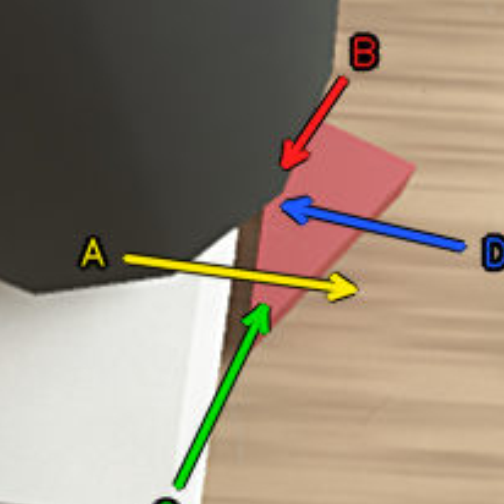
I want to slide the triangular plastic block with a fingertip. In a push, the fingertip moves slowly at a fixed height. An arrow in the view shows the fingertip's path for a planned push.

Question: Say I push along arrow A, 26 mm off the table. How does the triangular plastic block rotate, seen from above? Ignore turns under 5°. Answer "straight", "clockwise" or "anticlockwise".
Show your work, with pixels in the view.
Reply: The push goes from (127, 258) to (351, 289).
In the view, it goes mostly right.
The center of mass is at (310, 215). Projected to the push's height, it's at (311, 210).
The push's line passes below the center of mass.
Pushing right, below the center of mass, turns it counterclockwise.
Answer: anticlockwise
